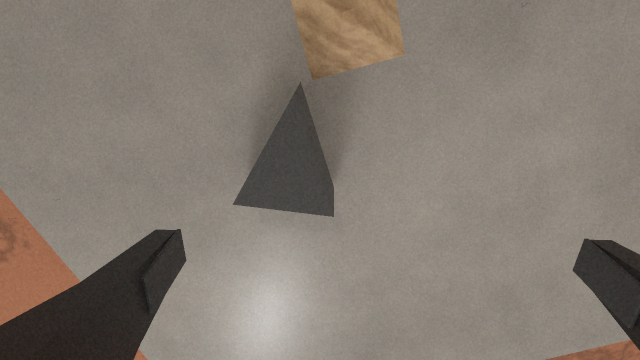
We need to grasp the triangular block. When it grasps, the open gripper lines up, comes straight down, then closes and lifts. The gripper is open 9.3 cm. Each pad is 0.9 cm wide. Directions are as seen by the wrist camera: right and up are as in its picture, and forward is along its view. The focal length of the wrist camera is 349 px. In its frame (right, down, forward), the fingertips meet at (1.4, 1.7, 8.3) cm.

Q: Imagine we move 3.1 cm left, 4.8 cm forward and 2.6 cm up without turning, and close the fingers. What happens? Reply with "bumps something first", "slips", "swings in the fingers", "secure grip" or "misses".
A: secure grip

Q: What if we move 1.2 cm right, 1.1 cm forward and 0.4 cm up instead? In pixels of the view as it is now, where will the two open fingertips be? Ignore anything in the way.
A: (243, 221) and (593, 228)

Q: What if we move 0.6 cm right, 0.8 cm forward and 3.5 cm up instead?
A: (216, 107) and (577, 112)

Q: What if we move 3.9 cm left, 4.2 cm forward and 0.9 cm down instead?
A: (122, 247) and (381, 254)

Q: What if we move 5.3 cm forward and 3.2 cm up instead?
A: (236, 138) and (476, 141)

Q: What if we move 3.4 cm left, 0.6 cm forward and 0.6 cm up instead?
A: (62, 217) and (426, 225)

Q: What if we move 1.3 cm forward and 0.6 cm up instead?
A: (202, 212) and (541, 220)
